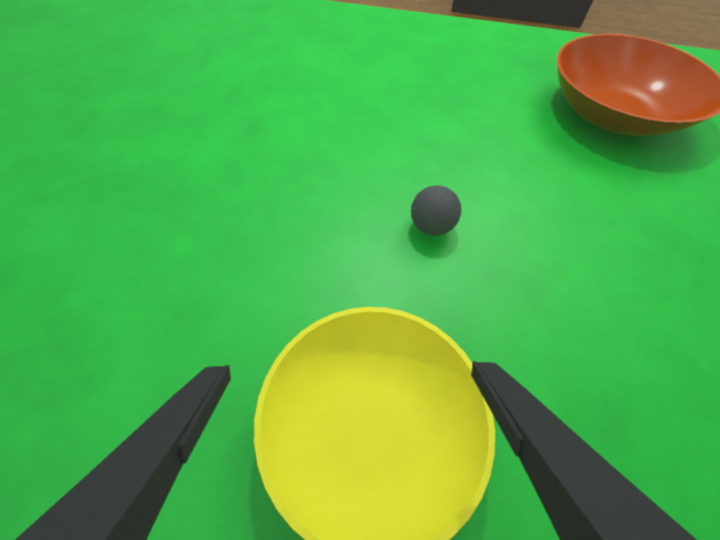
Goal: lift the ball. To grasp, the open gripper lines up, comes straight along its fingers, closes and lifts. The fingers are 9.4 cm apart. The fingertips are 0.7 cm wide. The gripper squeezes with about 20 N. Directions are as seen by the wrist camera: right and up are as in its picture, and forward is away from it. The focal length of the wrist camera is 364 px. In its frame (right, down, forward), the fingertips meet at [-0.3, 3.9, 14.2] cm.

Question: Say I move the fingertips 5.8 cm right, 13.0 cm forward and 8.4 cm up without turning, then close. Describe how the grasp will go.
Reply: It's held firmly, and lifts cleanly.

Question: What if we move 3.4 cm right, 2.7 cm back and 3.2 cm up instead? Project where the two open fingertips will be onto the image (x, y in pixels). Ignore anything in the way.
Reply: [309, 294] and [604, 291]

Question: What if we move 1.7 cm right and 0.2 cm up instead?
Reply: [273, 367] and [513, 363]

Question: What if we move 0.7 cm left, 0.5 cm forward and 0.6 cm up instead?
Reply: [218, 354] and [451, 350]

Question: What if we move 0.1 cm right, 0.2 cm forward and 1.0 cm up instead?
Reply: [235, 345] and [473, 342]

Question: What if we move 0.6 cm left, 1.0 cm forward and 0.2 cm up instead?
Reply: [225, 360] and [450, 357]

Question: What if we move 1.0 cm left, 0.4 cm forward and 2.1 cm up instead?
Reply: [207, 316] and [443, 313]

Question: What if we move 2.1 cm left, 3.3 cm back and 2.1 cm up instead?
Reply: [121, 332] and [435, 328]
